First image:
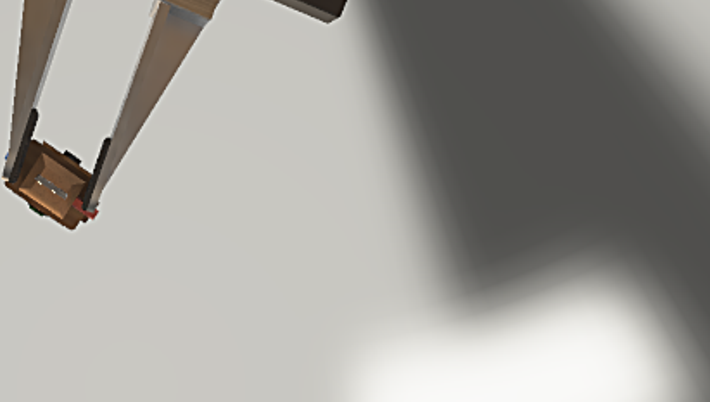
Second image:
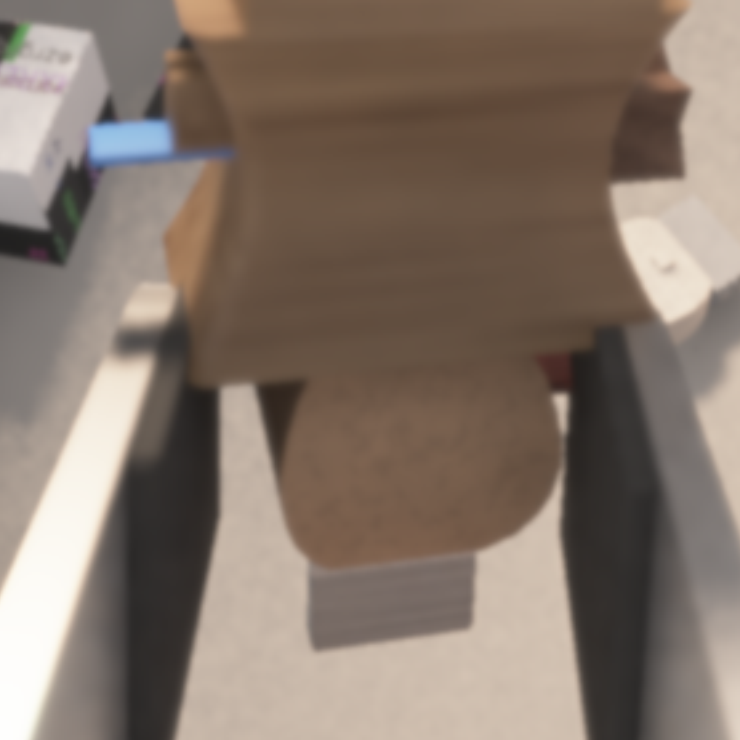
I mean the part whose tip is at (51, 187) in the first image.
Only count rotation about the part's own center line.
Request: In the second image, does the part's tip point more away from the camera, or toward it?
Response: away
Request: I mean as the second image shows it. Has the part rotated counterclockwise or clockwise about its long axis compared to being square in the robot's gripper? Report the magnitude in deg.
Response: counterclockwise, 14°
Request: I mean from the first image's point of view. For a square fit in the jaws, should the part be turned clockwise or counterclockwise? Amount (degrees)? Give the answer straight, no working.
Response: counterclockwise, 14°
